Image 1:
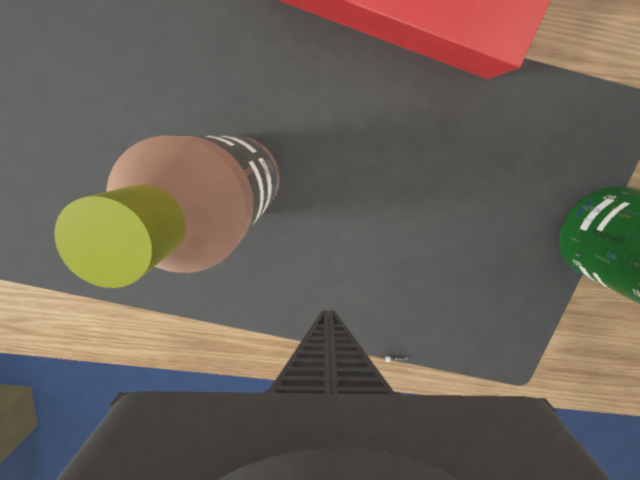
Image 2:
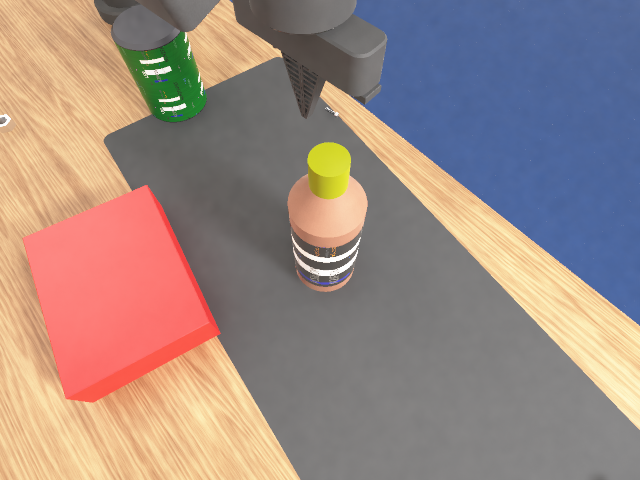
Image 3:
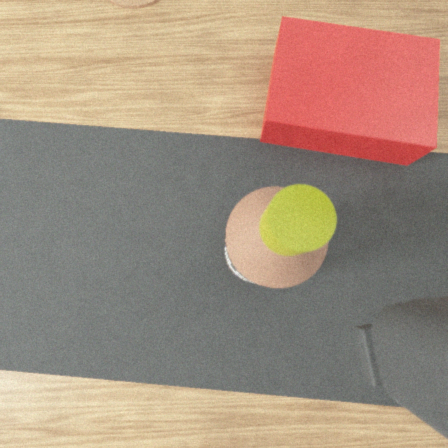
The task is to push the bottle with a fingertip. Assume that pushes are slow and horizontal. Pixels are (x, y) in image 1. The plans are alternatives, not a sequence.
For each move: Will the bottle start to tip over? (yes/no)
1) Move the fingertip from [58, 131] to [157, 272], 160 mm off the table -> yes
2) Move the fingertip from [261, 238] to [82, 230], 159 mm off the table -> yes
